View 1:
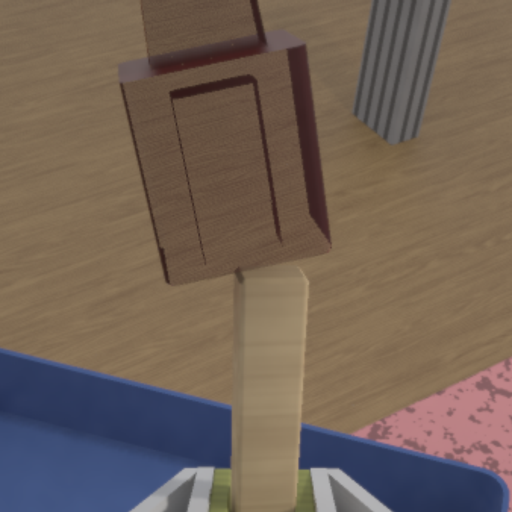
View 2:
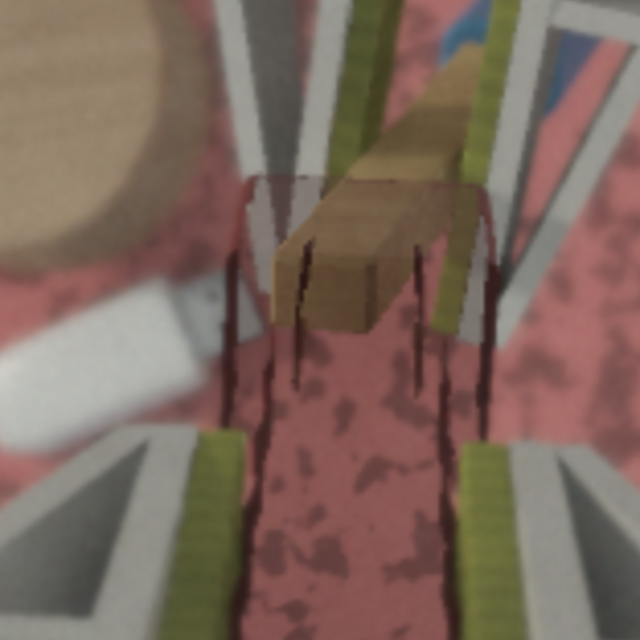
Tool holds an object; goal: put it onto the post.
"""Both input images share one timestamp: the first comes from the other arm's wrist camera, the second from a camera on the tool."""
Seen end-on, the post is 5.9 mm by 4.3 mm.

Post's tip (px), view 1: (271, 271)
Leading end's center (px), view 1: (241, 249)
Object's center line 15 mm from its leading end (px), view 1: (204, 44)
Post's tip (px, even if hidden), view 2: (320, 295)
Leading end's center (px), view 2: (361, 282)
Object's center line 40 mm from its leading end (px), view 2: (347, 579)
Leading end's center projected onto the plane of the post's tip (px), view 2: (370, 271)
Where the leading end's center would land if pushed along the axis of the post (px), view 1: (241, 278)

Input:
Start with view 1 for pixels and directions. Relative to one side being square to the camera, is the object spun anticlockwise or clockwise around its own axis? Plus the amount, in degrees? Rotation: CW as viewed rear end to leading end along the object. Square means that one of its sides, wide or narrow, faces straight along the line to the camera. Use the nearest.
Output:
Anticlockwise, 4°

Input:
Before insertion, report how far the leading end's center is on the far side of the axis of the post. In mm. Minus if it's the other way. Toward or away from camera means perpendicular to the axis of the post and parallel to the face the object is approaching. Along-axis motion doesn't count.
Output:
-2

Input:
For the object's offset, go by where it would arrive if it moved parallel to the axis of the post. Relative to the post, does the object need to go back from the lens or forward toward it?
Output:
Back from the lens, 2 mm.

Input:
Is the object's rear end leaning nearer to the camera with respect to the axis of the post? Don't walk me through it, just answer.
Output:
Yes

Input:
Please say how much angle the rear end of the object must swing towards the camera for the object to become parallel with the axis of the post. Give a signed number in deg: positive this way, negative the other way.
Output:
-2

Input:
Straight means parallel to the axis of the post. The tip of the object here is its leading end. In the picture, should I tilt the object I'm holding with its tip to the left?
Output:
Yes

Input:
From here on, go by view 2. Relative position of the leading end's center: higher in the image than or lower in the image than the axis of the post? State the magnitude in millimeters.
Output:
Higher, 2 mm

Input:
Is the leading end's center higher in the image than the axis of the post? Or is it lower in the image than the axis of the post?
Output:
Higher
